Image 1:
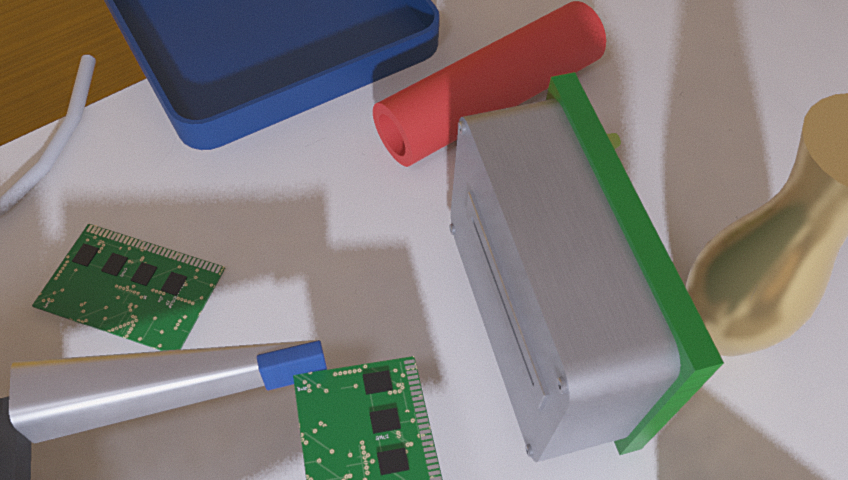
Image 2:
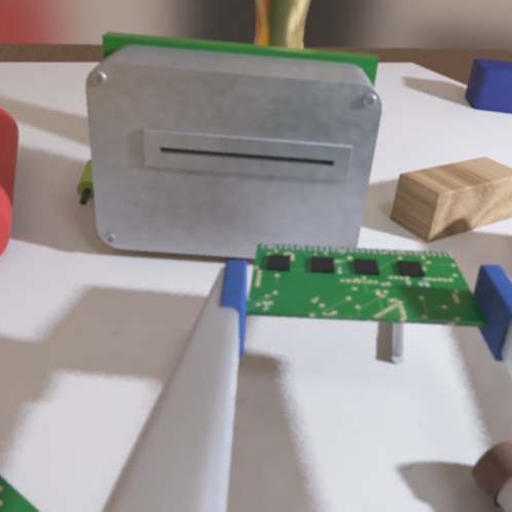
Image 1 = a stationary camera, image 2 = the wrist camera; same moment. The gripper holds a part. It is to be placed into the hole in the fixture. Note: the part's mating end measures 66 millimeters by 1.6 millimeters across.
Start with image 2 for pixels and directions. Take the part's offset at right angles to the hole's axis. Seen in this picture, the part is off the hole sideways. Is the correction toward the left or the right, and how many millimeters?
Toward the left, 35.2 mm
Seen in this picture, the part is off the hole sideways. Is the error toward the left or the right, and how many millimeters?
Toward the right, 35.2 mm
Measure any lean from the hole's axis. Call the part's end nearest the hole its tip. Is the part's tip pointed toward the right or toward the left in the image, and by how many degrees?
Toward the right, 3°
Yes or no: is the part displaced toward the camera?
No
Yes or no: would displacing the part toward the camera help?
Yes
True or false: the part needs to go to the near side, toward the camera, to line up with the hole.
True
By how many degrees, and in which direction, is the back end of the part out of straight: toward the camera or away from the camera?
5°, toward the camera
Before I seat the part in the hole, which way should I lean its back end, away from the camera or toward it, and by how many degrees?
Away from the camera, by 5 degrees.
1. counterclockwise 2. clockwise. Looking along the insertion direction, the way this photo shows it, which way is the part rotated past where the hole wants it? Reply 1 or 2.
1
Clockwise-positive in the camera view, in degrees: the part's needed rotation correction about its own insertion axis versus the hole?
4°
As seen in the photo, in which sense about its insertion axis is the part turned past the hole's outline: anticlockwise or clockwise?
anticlockwise
